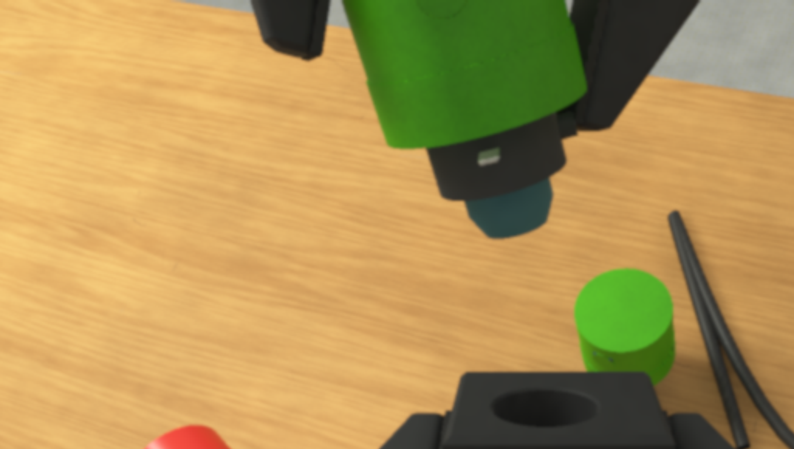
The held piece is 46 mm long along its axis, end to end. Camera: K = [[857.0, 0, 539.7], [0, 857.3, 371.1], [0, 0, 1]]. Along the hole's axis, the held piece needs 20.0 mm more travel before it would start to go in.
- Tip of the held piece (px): (516, 226)
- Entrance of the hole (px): (545, 405)
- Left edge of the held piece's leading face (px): (485, 233)
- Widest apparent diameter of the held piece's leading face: 64 px
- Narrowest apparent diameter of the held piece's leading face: 20 px
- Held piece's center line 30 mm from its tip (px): (465, 38)
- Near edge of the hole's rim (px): (546, 426)
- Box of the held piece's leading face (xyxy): [485, 213, 547, 239]
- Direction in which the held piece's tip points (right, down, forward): [0.24, 0.86, 0.46]
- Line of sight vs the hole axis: 69°
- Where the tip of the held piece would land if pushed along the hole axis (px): (517, 342)

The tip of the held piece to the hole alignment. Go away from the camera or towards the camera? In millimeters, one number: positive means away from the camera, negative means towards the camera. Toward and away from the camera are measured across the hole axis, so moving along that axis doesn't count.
-30.6

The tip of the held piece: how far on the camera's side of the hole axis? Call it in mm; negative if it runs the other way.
-30.6

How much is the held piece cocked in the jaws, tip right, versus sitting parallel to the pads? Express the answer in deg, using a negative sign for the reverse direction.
31

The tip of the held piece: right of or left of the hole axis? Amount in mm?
Left, 4.2 mm

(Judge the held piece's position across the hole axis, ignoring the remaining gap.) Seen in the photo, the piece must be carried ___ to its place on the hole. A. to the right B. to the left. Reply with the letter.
A

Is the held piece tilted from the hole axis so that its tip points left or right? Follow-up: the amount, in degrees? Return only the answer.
Right, 14°

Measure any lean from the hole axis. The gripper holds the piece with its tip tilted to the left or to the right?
The tip is tilted to the right.

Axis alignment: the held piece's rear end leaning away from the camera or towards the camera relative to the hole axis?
Towards

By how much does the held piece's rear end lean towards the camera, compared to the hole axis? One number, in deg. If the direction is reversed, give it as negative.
9
